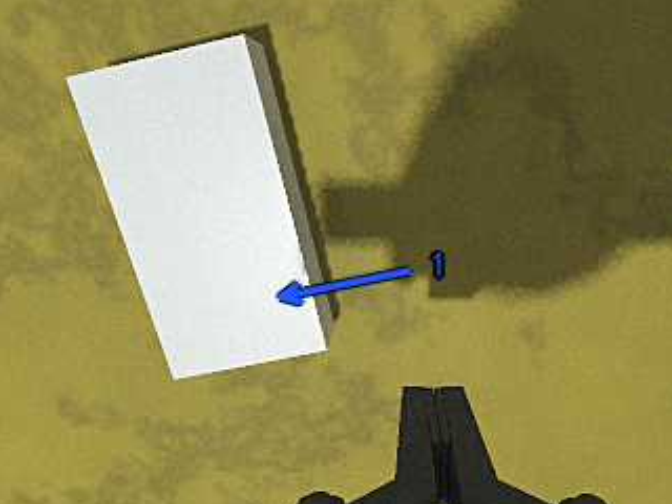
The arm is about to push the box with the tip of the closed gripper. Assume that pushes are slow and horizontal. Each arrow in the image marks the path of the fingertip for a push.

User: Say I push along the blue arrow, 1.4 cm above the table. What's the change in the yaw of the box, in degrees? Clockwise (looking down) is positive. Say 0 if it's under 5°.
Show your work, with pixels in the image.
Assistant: The push goes from (408, 271) to (281, 296).
In the image, it goes mostly left.
The center of mass is at (217, 216).
The push's line passes below the center of mass.
Pushing left, below the center of mass, turns it clockwise.
Answer: 18
